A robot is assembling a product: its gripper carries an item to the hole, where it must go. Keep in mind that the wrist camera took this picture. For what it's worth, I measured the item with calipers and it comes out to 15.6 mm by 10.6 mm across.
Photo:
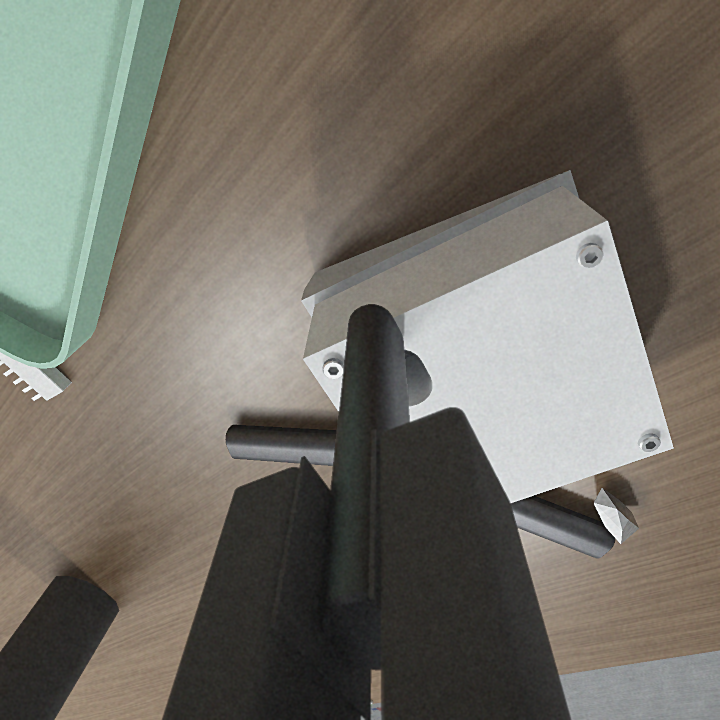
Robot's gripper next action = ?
Move the item 6 mm right and 14 mm away from the camera. Then guide it straight in.

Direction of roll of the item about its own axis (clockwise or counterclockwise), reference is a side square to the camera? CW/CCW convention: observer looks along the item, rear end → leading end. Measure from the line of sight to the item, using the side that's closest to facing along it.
Counterclockwise

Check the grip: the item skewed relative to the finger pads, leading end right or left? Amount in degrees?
0°
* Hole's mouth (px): [402, 378]
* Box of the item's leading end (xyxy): [351, 305, 400, 356]
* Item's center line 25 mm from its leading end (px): [375, 394]
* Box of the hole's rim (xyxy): [372, 349, 432, 406]
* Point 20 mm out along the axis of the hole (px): [407, 430]
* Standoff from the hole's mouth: 0 mm
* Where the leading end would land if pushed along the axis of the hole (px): [376, 331]
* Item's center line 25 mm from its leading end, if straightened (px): [376, 393]
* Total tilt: 1°
